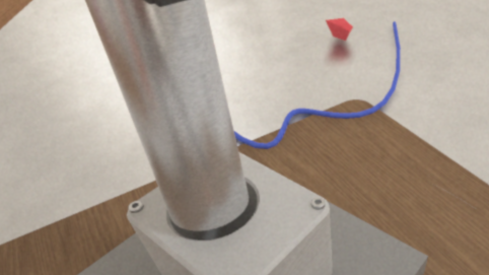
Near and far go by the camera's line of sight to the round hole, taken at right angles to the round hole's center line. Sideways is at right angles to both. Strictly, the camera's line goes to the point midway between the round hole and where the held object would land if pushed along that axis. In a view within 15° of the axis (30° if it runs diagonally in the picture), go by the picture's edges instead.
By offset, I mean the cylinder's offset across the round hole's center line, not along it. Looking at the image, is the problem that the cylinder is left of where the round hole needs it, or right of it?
It's left of it.
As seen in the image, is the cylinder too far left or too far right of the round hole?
Too far left
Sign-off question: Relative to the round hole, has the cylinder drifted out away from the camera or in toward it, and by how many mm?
In toward the camera, 3.5 mm
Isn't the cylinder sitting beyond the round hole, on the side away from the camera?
No
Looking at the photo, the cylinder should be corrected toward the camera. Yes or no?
No
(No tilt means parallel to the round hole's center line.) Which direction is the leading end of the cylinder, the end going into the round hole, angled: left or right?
left
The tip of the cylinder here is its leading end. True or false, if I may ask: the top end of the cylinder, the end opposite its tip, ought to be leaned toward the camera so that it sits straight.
True
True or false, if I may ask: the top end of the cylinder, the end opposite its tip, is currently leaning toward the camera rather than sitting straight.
False
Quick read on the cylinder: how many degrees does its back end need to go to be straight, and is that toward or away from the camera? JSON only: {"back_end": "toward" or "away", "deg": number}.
{"back_end": "toward", "deg": 7}
